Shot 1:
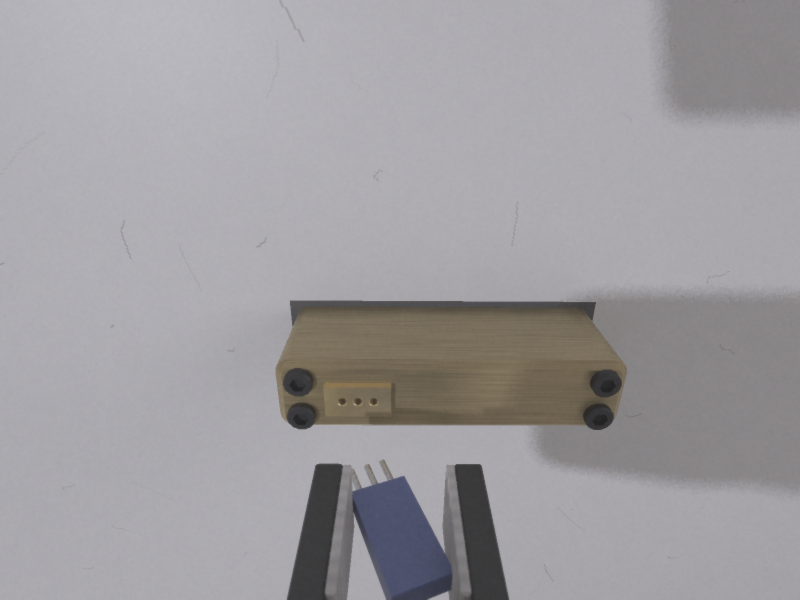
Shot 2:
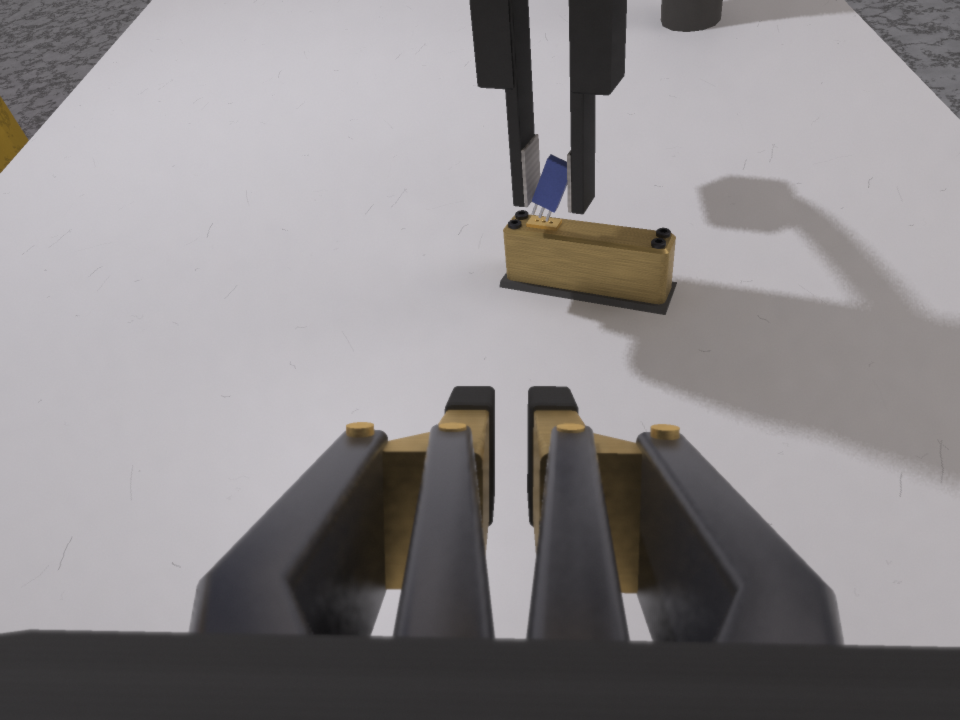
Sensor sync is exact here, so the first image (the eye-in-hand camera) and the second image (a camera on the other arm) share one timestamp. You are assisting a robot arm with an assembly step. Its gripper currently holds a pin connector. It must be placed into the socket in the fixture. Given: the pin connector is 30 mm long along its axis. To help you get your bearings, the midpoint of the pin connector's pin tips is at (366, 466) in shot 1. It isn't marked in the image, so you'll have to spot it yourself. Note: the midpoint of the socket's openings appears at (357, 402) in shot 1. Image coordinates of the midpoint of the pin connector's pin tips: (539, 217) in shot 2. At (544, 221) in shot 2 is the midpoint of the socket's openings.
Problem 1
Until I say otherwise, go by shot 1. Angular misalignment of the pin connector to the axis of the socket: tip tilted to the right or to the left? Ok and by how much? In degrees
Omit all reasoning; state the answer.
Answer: 22 deg left
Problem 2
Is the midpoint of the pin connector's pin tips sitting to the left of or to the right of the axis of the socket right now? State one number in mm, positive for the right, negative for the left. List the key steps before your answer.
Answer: Tip at (366, 466), socket at (357, 402)
Gap along the axis ≈ 8.3 mm
Pushed straight in, it lands at (369, 440)
Its miss has a component of 15.0 px to the right
Scale that way ≈ 4.39 px/mm
Offset = 15.0 / 4.39 = 3.4 mm
Final answer: 3.4
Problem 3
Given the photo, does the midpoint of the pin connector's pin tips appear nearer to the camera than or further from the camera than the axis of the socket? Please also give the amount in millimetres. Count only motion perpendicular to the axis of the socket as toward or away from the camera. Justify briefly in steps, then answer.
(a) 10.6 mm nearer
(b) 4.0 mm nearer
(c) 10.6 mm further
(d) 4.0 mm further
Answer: Shot 1: tip at (366, 466), socket at (357, 402)
Shot 2: tip at (539, 217), socket at (544, 221)
Let g be the gap along the axis, d the offset away from shot 1's camera, and s the offset to the right in shot 1
s ≈ 3.4 mm
In shot 1 it looks 13.4 mm out along the axis: 0.6 g + 0.8 d - 0.02 s = 13.4
In shot 2 it looks 2.0 mm out along the axis: 0.87 g - 0.43 d - 0.22 s = 2.0
Solving: g = 8.4 mm, d = 10.6 mm
Final answer: c
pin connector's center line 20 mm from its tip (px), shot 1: (401, 542)
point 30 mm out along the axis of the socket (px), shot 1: (344, 511)
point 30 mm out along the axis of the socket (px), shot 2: (541, 161)
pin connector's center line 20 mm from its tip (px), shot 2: (553, 181)
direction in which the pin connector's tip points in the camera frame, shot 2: [-0.24, 0.61, 0.75]
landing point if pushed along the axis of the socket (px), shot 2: (540, 233)
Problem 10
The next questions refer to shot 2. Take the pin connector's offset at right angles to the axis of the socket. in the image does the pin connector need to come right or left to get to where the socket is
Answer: right
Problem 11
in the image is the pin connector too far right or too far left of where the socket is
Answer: too far left
